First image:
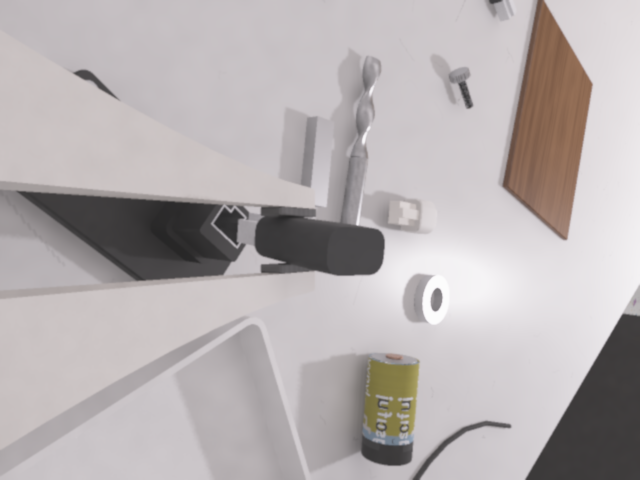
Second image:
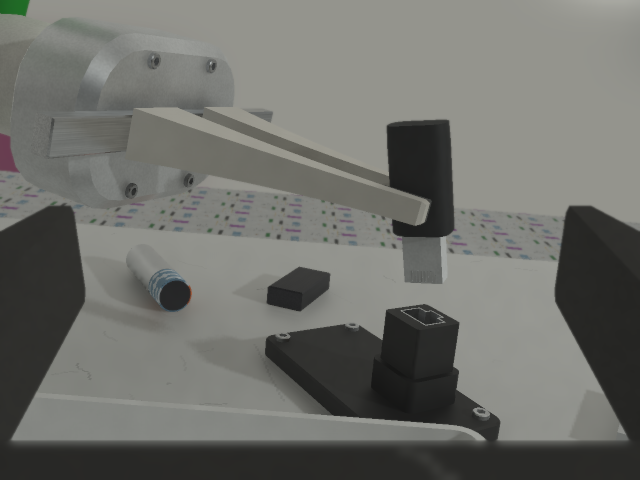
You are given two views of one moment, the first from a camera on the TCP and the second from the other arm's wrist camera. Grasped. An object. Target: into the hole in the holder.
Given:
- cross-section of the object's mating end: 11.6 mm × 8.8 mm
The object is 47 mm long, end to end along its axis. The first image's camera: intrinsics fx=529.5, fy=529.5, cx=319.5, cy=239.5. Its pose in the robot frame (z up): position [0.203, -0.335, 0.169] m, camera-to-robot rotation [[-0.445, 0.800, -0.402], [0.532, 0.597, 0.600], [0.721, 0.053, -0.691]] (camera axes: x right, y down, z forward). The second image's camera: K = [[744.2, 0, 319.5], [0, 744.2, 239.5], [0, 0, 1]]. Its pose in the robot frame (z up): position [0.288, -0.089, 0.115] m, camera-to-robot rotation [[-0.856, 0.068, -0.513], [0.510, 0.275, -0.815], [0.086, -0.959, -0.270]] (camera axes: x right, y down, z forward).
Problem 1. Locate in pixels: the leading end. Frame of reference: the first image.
(254, 231)

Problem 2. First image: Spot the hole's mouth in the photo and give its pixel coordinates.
(230, 226)

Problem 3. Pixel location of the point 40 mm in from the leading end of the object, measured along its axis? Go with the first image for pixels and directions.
(337, 247)

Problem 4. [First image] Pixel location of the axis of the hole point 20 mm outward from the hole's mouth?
(272, 229)

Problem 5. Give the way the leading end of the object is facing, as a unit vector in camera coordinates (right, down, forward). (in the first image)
[-0.59, -0.11, 0.80]

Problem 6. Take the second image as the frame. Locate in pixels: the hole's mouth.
(422, 316)

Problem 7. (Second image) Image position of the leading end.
(426, 280)

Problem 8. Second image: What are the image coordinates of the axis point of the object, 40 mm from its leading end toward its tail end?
(419, 148)

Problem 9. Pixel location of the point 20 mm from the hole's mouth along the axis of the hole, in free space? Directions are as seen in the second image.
(430, 254)

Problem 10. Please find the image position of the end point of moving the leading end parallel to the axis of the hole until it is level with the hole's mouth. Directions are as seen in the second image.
(421, 317)

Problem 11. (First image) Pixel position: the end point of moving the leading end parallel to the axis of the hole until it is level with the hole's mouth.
(230, 229)

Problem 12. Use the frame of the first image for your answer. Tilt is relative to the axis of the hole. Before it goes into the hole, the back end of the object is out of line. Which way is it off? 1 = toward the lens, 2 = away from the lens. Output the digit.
1

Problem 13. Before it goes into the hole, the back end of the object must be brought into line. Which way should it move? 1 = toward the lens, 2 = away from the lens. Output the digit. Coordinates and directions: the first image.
2

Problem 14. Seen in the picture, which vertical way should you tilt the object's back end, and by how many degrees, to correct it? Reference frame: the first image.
Up, 3.8°

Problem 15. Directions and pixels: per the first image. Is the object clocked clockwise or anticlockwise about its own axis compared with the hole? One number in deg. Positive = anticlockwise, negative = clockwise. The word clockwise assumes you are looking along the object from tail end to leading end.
36.5

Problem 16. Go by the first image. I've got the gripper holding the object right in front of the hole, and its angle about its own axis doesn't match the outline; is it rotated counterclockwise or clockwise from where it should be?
It's rotated 36.5° counterclockwise from where it should be.

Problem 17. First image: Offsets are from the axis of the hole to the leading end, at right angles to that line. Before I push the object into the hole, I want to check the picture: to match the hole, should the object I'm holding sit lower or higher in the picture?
higher

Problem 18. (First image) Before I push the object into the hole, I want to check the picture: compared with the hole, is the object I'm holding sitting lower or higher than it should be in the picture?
lower
